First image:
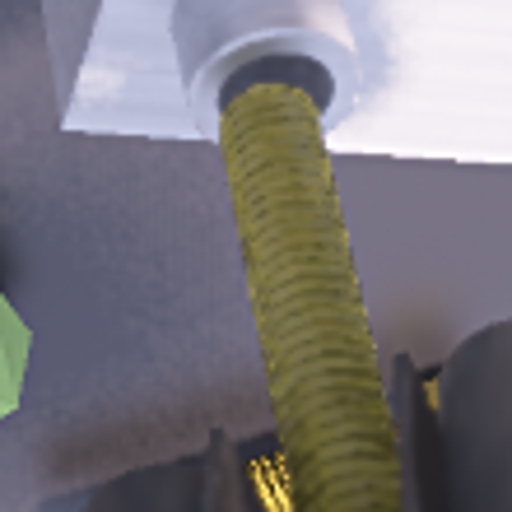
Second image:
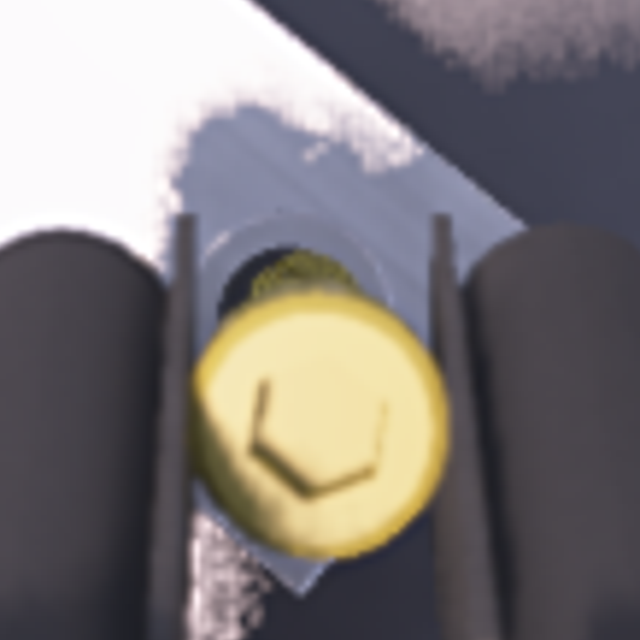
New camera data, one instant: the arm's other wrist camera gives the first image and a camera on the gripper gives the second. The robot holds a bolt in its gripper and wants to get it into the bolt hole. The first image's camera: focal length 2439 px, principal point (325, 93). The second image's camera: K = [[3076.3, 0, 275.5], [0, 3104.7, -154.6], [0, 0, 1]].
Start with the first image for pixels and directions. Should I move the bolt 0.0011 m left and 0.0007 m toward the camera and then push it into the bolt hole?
Not yet. That move goes the wrong way. Swing the bolt's rear end 4° away from the camera, pivoting on its tip. Shift the bolt 0.0011 m right and 0.0007 m toward the camera. Then guide it straight in.

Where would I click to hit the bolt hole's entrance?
(276, 95)

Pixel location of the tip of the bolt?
(267, 119)

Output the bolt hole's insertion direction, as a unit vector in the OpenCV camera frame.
[-0.19, -0.70, 0.69]

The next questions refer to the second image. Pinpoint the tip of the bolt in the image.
(307, 313)

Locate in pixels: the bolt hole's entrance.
(288, 319)

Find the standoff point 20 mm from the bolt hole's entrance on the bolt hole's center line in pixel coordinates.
(288, 329)

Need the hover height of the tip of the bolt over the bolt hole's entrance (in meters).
0.0016

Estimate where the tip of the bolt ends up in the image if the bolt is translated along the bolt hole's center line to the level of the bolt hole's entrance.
(306, 313)

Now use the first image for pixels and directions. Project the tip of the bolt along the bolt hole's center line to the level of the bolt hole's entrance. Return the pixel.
(263, 105)

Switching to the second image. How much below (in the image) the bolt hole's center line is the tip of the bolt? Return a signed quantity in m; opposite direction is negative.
-0.0004
